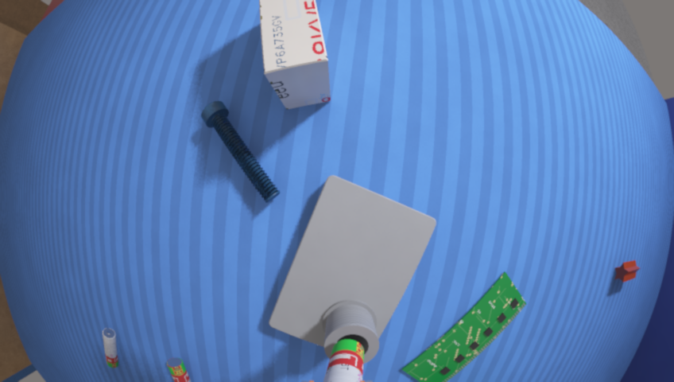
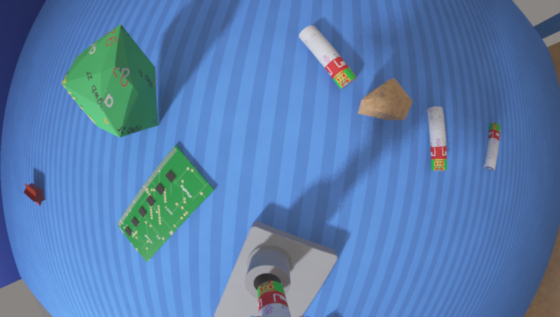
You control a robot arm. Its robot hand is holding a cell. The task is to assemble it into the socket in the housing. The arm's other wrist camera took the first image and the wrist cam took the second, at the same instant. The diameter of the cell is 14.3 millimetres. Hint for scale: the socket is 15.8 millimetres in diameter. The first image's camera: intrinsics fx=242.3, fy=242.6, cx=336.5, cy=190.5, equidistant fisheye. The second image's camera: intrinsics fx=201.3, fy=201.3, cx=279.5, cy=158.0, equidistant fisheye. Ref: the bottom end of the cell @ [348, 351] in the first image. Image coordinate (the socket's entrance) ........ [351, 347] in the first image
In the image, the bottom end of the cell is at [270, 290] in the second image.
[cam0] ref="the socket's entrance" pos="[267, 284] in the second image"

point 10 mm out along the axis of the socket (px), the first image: [353, 360]
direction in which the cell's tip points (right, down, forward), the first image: [0.13, 0.03, 0.99]
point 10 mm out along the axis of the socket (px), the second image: [266, 294]
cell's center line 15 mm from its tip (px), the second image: [273, 308]
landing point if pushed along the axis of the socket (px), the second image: [270, 285]
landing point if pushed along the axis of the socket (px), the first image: [347, 345]
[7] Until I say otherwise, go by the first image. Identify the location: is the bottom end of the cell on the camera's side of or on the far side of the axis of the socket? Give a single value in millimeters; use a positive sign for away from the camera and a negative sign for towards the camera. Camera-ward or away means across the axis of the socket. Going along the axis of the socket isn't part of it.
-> -1
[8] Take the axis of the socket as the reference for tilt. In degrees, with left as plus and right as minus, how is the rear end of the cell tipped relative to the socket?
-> +8°
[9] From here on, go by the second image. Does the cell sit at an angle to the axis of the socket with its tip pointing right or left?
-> left
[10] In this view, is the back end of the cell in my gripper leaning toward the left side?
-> No
